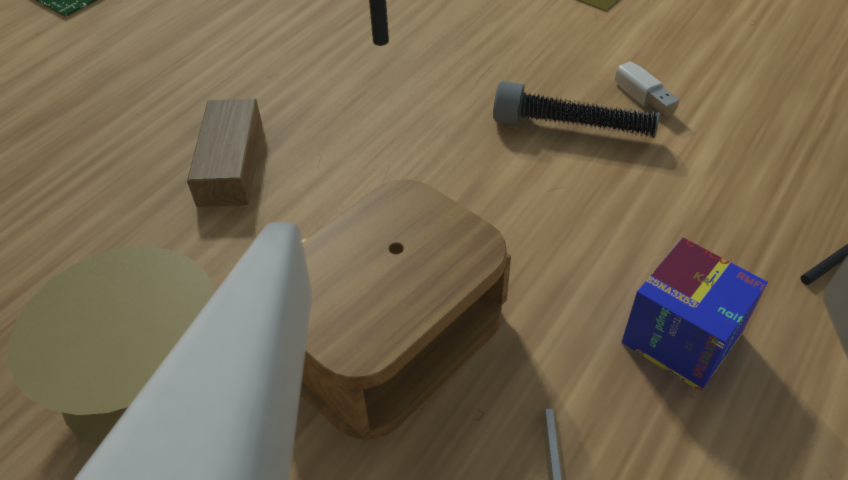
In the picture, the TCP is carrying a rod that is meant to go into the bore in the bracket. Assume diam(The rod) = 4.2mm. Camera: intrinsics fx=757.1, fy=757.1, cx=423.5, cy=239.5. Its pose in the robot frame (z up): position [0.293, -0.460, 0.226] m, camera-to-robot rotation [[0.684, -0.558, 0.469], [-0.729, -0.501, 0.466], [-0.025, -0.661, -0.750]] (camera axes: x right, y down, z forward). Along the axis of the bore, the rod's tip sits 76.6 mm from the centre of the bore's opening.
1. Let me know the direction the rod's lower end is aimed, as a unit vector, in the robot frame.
[0.02, 0.02, -1.00]
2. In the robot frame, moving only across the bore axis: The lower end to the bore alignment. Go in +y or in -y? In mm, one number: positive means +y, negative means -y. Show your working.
Move right ≈ -0.3 mm, along [0.74, -0.67, 0.00]
Move away from the camera ≈ -4.2 mm, along [0.67, 0.74, 0.00]
y: -0.3 × -0.67 + -4.2 × 0.74 = -2.9 mm
Answer: -2.9
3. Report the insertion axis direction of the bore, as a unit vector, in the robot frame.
[0.00, 0.00, -1.00]
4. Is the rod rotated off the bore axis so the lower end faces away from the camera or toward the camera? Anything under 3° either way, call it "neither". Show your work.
If it were straight, the rod would be seen about 56° from end-on
It's seen about 55° from end-on
Its upper end leans 56 - 55 = 1° toward the camera, so its lower end points away from the camera
Answer: neither
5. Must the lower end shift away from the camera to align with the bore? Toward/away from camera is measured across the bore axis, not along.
no
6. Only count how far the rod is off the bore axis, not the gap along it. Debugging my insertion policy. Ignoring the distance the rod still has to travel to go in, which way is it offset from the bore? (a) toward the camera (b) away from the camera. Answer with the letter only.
b
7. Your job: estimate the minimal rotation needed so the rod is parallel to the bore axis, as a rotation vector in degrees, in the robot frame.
[-1, 1, 0]
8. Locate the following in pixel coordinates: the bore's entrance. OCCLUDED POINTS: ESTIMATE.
(396, 248)
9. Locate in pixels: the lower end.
(380, 40)
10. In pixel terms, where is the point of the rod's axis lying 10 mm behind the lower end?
(378, 6)
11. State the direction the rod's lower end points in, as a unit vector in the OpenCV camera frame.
[0.02, 0.64, 0.77]
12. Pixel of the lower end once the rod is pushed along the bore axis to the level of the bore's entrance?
(396, 238)
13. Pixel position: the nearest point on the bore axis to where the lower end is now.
(380, 50)
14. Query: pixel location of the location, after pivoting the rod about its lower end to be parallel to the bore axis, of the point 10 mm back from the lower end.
(378, 6)
